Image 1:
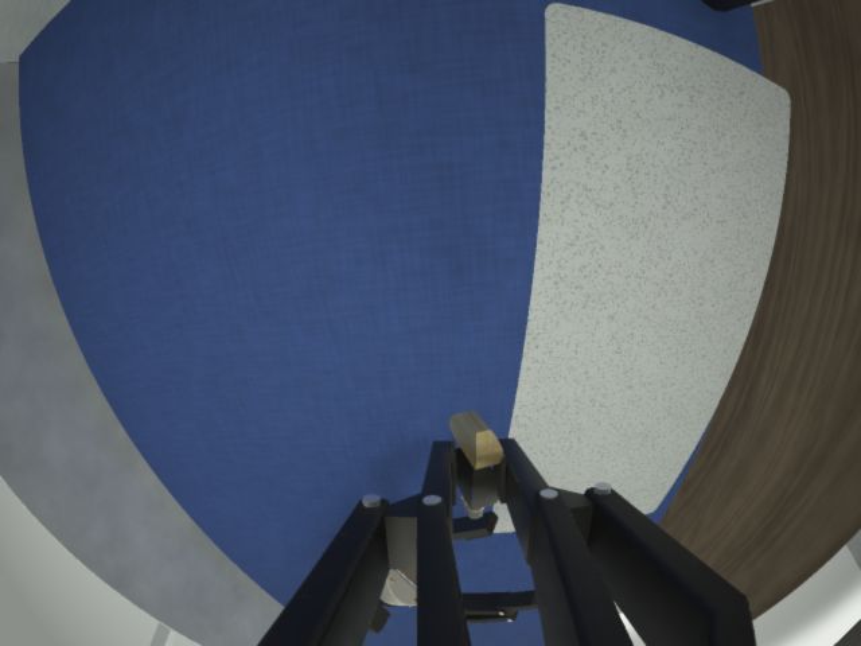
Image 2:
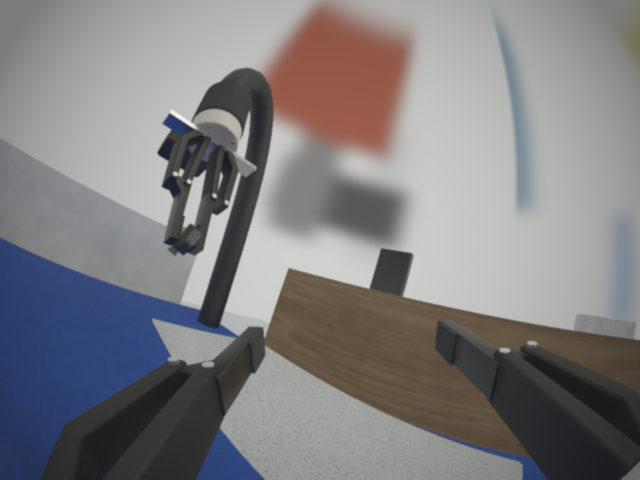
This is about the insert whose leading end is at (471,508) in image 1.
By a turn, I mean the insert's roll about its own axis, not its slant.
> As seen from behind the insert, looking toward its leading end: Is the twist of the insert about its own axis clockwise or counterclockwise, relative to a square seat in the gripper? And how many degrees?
18° counterclockwise
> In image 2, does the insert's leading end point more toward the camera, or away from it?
toward
